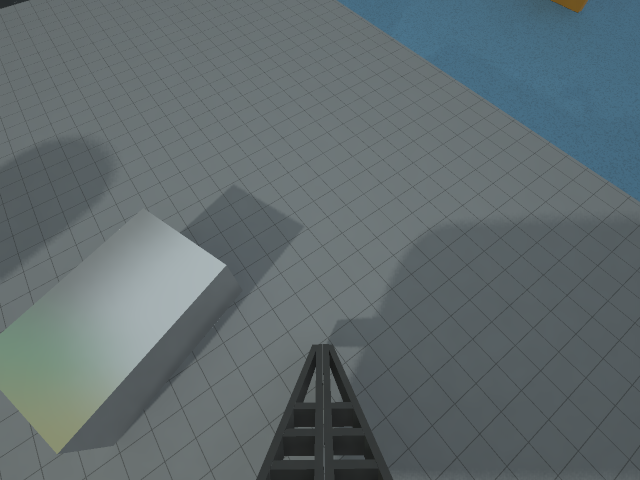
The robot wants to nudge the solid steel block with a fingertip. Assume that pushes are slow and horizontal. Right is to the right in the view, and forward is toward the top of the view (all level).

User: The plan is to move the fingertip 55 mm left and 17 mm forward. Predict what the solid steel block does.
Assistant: It slides, and turns counterclockwise by about 15° (seen from above).

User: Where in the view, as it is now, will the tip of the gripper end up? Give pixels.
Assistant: (178, 305)

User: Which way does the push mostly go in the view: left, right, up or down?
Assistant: left

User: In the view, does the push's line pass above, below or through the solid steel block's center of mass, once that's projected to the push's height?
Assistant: Above it
